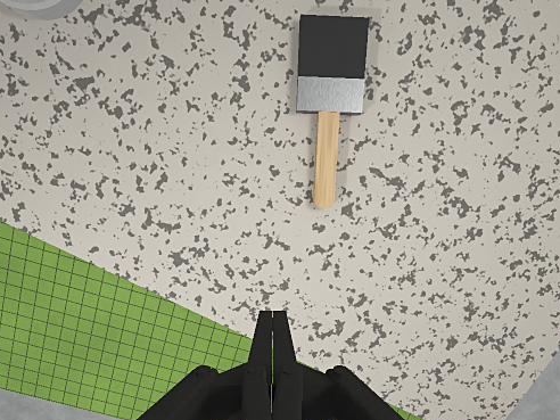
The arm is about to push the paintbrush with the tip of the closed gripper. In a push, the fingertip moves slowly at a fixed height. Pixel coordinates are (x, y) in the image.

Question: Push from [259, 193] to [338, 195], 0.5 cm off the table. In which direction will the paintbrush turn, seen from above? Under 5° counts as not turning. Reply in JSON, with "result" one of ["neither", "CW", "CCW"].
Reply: {"result": "CCW"}
